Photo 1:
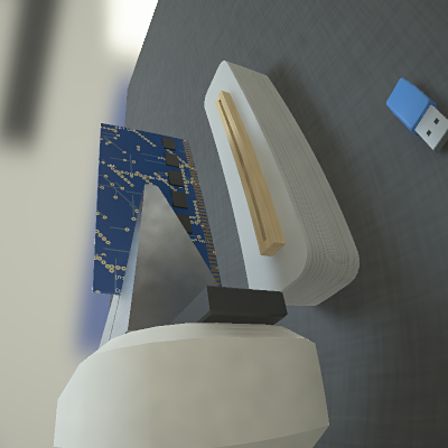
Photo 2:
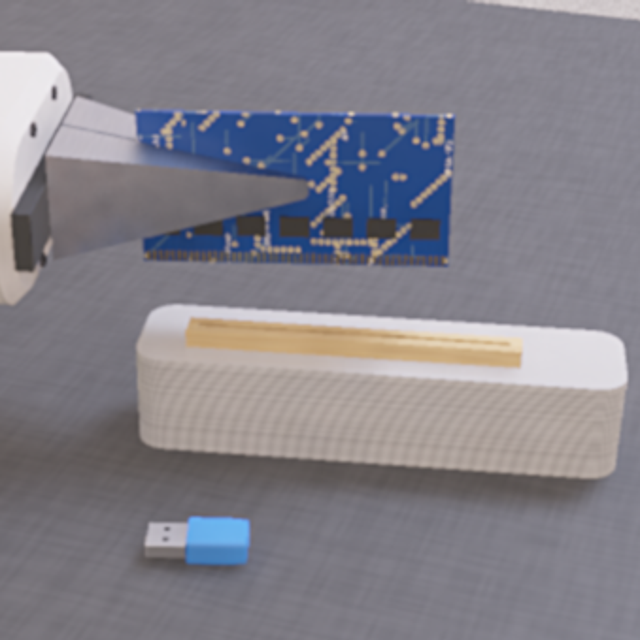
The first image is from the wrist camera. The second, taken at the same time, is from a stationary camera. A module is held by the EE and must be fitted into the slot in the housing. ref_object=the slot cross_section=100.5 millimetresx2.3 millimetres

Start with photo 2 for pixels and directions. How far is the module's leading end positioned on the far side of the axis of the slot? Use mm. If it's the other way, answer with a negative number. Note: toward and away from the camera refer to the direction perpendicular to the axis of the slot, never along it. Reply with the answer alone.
19.9
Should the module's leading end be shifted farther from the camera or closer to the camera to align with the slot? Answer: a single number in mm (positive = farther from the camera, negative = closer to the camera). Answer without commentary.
-19.9
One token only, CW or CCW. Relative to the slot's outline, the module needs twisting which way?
CW
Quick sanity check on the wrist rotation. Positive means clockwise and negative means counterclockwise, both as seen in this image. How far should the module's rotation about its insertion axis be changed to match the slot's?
3°
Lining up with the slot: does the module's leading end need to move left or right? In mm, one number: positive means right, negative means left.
19.5
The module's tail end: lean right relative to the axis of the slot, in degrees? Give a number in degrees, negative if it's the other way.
-1
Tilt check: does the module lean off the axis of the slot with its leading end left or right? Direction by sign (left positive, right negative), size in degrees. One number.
-1
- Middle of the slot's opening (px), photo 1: (239, 155)
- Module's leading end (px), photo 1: (204, 205)
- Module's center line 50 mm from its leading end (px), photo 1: (100, 188)
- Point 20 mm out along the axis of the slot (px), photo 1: (203, 146)
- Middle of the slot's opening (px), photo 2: (353, 333)
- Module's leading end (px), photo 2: (295, 263)
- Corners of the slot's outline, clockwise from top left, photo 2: (206, 322), (504, 341), (504, 345), (204, 326)
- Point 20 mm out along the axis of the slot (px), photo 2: (355, 277)
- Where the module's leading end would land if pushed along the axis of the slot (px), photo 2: (294, 305)
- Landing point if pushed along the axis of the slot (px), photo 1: (231, 211)
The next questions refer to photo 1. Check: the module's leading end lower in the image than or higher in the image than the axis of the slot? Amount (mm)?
Lower, 27.6 mm
